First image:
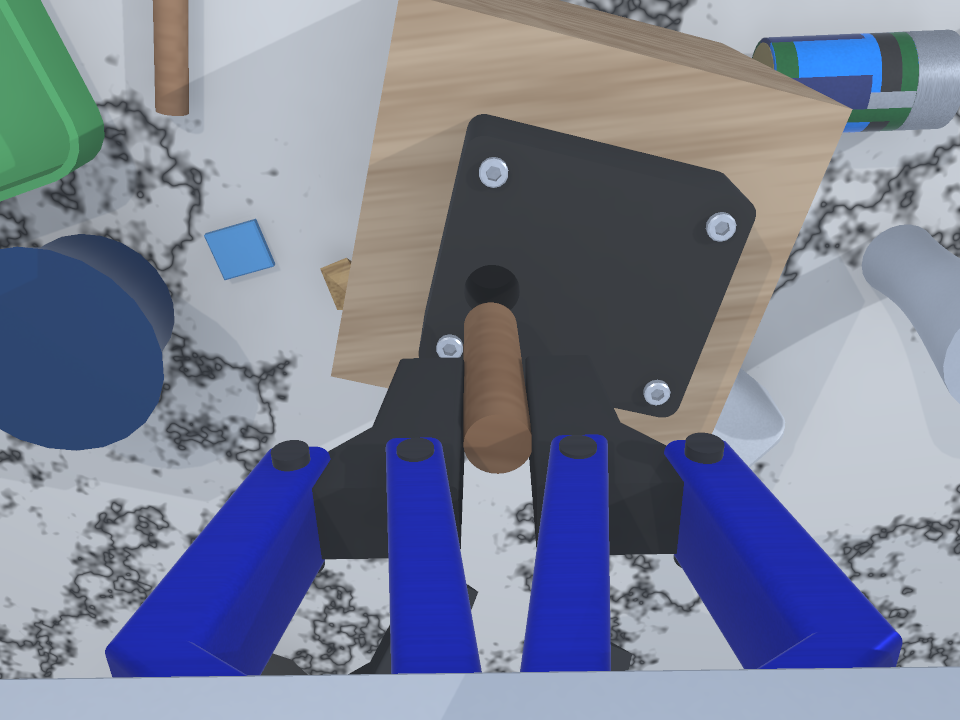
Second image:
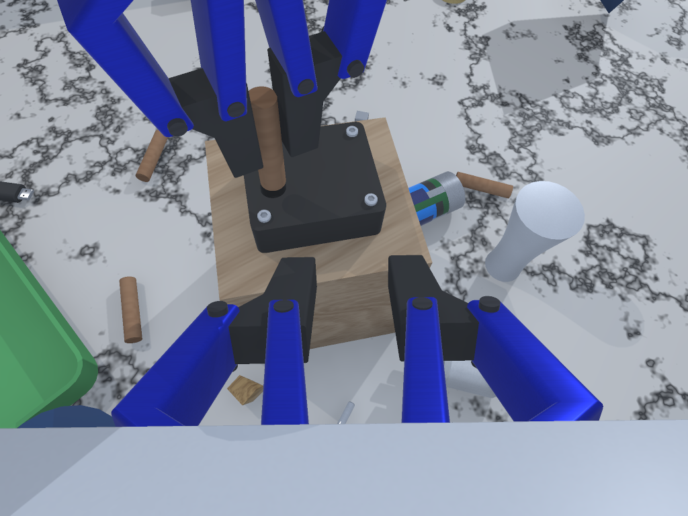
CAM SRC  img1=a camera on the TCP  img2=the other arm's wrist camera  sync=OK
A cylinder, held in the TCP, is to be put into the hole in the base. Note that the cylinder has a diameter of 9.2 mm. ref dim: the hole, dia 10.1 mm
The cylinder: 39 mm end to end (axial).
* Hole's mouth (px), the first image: [491, 291]
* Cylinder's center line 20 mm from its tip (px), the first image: [493, 380]
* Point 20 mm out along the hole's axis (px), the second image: [267, 153]
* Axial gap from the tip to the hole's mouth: 8.4 mm
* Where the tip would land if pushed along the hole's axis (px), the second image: [275, 193]
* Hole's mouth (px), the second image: [273, 187]
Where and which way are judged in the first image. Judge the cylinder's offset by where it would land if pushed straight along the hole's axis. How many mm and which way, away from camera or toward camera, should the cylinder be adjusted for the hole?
3.2 mm toward the camera.
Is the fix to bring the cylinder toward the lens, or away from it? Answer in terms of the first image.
Toward the lens, 3.2 mm.
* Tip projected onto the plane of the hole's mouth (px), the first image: [490, 307]
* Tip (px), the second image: [273, 180]
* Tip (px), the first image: [490, 327]
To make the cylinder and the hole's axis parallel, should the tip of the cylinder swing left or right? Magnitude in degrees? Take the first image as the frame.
1° right
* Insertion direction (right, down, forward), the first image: [0.01, -0.46, 0.89]
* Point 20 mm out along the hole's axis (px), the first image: [492, 339]
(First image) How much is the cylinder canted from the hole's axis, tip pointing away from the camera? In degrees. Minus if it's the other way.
1
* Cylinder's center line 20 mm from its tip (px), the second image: [267, 142]
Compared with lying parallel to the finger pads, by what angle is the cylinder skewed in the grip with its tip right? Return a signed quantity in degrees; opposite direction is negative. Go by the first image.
-1
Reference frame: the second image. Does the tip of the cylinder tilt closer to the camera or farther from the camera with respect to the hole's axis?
Closer
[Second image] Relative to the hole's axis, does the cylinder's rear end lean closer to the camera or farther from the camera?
Farther
